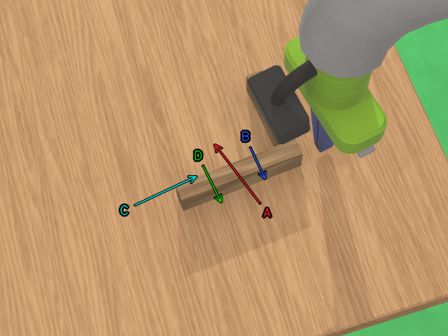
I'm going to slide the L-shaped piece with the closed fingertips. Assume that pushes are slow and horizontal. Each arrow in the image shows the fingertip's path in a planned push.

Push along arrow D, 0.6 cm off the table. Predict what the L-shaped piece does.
It slides, and turns counterclockwise by about 25° (seen from above).
